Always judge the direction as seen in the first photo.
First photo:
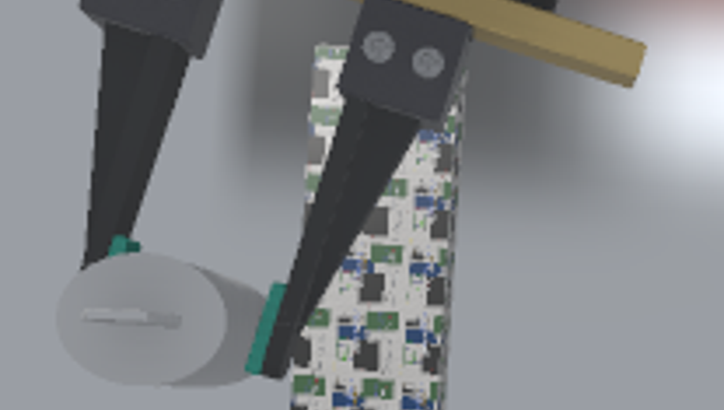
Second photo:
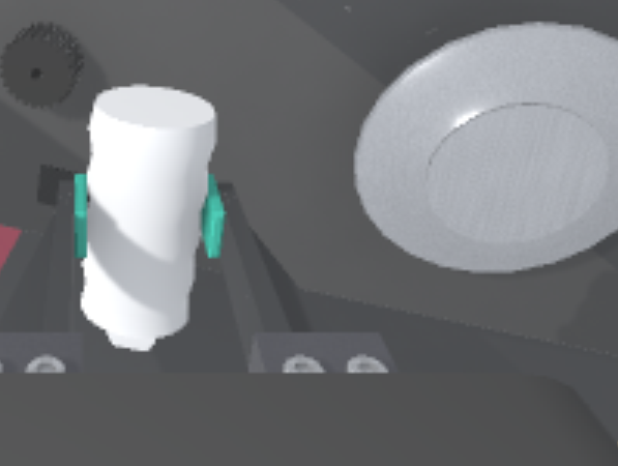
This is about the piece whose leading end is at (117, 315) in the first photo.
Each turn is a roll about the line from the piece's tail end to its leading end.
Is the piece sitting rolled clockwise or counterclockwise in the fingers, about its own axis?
counterclockwise
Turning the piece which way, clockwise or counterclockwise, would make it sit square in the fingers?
clockwise
